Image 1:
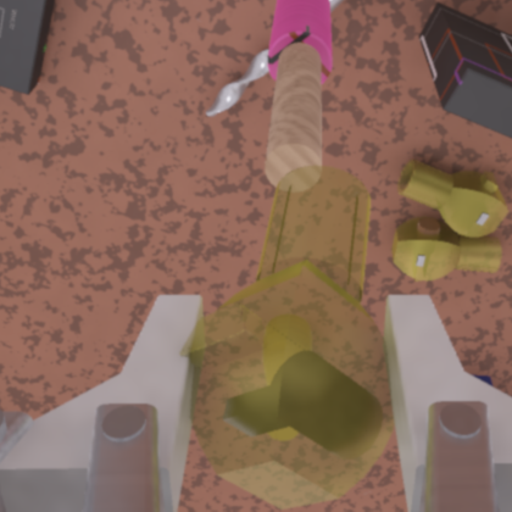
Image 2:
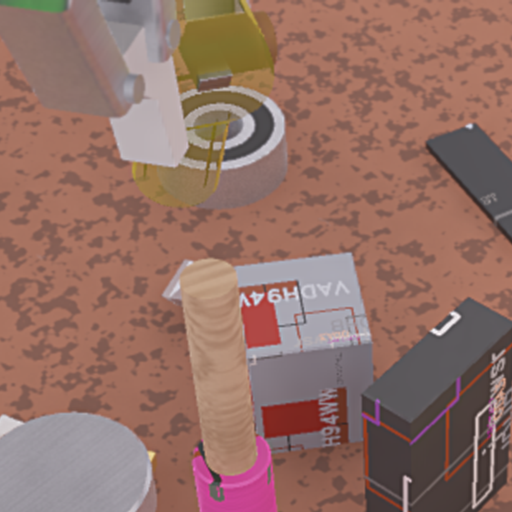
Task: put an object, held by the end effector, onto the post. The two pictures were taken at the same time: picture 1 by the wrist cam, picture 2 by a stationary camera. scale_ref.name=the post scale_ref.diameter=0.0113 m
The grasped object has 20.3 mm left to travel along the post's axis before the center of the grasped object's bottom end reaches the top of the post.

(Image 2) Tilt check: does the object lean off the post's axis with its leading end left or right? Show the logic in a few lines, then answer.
Leading end at (175, 174)
30 mm back along its center line: (191, 66)
If it were straight, that would be at (157, 42)
The difference has a component of 30.7 px right
At about 5.78 px/mm, that's 30.7 / 5.78 = 5.3 mm
Its tail end leans asin(5.3 / 30) = 10° that way, so its leading end points left
Answer: Left
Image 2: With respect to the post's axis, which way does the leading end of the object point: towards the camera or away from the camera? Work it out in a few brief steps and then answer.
Leading end at (175, 174)
30 mm back along its center line: (191, 66)
If it were straight, that would be at (157, 42)
The difference has a component of 21.9 px towards the camera
At about 3.48 px/mm, that's 21.9 / 3.48 = 6.3 mm
Its tail end leans asin(6.3 / 30) = 12° that way, so its leading end points away from the camera
Answer: Away
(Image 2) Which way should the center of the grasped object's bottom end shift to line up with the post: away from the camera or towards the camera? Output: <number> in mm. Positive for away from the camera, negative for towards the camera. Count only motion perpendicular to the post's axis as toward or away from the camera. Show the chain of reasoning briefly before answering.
Image 2: leading end at (175, 174), post at (208, 278)
Image 1: leading end at (323, 198), post at (293, 168)
Let g be the gap along the axis, d the offset away from image 2's camera, and s the offset to the right in image 2
s ≈ -3.4 mm
In image 2 it looks 20.2 mm out along the axis: 0.73 g + 0.69 d = 20.2
In image 1 it looks 4.7 mm out along the axis: 0.52 g - 0.41 d + 0.75 s = 4.7
Solving: g = 20.2 mm, d = 7.9 mm
Answer: -7.9
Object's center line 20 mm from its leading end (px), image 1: (307, 296)
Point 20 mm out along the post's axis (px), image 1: (289, 227)
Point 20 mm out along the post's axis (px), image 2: (198, 201)
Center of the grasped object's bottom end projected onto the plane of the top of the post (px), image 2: (186, 253)
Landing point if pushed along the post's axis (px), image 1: (322, 140)
